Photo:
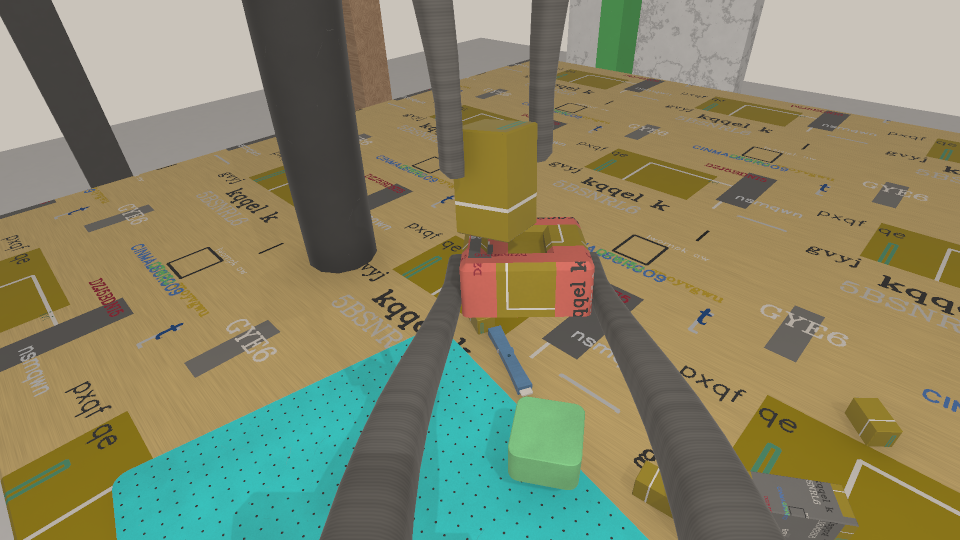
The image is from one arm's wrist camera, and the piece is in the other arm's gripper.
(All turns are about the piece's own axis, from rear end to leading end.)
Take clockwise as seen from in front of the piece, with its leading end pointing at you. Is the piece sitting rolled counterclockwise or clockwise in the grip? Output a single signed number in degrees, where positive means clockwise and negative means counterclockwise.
29.2

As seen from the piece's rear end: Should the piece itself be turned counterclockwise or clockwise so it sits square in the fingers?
clockwise
